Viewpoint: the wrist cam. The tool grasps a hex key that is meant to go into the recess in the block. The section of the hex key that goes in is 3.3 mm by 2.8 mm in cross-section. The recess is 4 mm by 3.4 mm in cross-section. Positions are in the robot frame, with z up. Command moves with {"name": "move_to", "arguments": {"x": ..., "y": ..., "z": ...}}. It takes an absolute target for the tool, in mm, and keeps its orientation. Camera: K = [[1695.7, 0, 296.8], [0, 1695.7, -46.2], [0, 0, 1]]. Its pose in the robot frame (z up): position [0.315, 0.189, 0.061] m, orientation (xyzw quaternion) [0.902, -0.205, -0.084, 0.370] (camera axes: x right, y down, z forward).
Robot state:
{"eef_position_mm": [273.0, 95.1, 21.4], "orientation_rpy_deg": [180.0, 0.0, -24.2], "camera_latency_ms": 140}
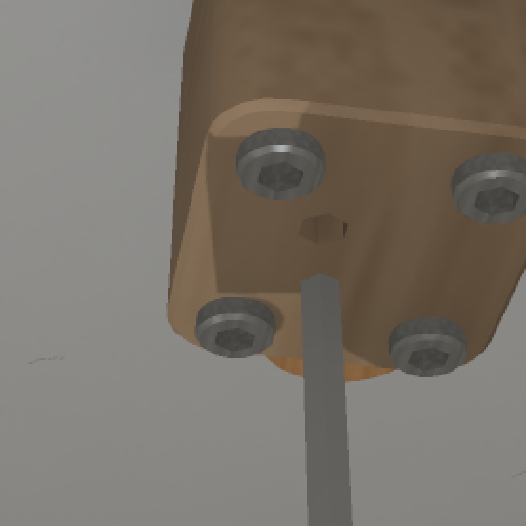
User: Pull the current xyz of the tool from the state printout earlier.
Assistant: [273.0, 95.1, 21.4]

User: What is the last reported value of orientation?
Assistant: [180.0, 0.0, -24.2]
